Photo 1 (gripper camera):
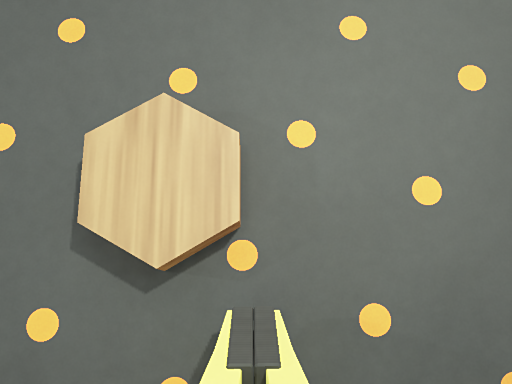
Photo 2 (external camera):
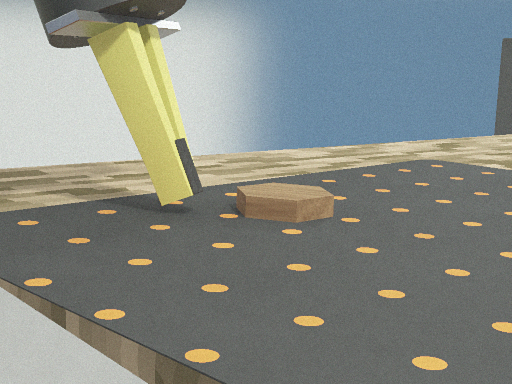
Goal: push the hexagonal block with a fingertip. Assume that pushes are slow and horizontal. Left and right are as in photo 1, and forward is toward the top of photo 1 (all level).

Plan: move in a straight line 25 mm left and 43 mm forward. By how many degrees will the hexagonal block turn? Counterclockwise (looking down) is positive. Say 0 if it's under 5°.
0

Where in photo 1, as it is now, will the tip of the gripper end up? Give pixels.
(179, 208)

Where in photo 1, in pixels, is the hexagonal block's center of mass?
(164, 181)

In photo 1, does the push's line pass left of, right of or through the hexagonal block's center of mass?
Through it

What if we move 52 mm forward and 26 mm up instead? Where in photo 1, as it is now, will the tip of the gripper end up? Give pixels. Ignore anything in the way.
(253, 160)
